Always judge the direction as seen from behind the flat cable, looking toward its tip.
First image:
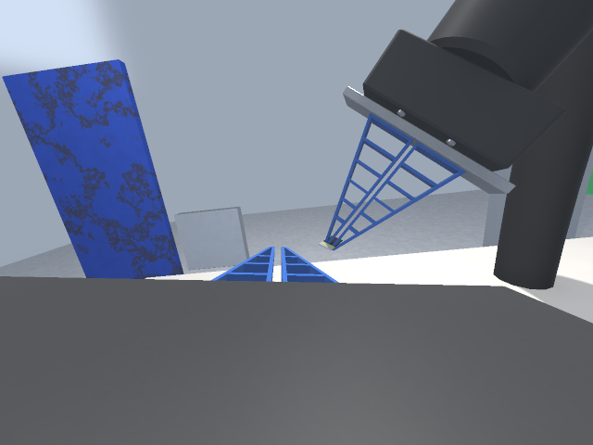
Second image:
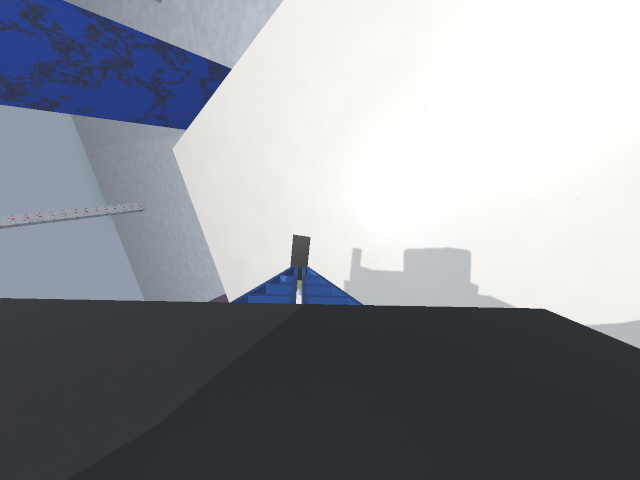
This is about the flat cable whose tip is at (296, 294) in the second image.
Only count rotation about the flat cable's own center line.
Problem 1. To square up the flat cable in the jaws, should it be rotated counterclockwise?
Yes

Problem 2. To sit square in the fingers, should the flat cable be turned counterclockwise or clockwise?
Counterclockwise
